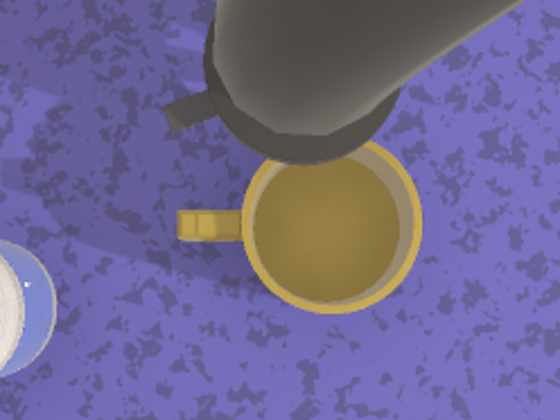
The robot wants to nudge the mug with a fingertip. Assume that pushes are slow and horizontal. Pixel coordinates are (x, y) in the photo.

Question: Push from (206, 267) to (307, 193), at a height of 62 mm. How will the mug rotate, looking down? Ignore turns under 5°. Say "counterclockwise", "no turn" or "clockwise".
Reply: clockwise
